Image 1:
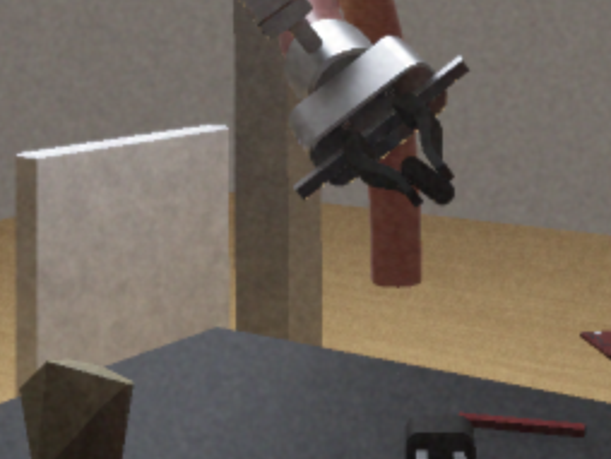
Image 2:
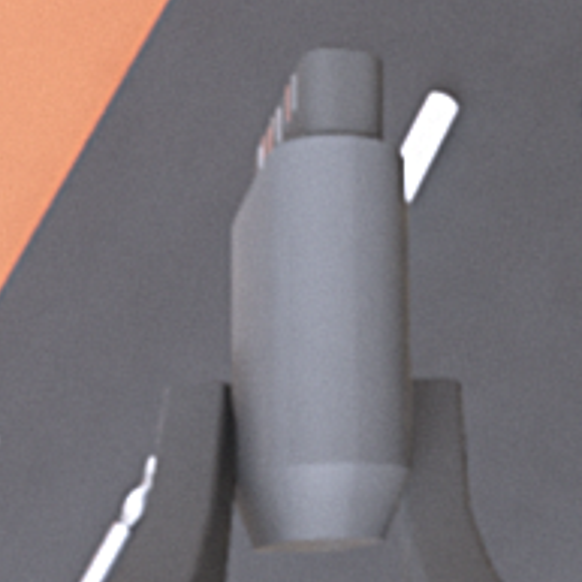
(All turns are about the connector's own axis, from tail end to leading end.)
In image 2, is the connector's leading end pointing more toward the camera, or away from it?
Away

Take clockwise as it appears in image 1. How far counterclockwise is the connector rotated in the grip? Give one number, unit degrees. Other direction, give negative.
15
